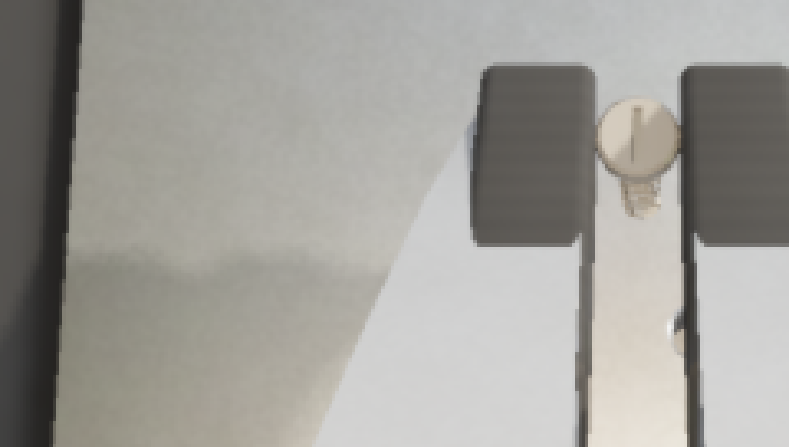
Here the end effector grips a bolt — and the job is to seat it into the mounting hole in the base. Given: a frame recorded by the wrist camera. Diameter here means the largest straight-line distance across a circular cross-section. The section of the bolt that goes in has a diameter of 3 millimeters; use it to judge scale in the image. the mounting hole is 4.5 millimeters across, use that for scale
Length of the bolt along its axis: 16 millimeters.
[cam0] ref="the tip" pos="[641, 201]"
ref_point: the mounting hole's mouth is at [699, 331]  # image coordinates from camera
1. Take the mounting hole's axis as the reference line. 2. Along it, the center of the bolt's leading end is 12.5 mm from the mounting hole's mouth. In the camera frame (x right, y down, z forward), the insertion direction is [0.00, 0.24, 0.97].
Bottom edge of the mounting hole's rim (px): [699, 358]
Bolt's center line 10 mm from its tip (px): [639, 162]
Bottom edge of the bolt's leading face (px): [641, 220]
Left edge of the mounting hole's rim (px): [671, 331]
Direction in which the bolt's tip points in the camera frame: [0.02, 0.29, 0.96]
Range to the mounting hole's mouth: 16.2 cm
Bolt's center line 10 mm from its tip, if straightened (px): [642, 168]
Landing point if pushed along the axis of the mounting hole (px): [641, 236]
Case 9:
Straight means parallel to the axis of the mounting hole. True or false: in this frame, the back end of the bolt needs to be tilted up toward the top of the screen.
False
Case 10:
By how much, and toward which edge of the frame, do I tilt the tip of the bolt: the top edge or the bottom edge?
3° toward the top edge
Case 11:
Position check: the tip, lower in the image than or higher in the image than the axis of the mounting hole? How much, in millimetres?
Higher, 7.8 mm
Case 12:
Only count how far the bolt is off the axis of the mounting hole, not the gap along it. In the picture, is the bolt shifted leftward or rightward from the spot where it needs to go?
It's shifted leftward.
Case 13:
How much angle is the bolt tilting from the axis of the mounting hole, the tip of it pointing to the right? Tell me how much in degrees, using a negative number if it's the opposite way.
+1
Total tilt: 3 degrees
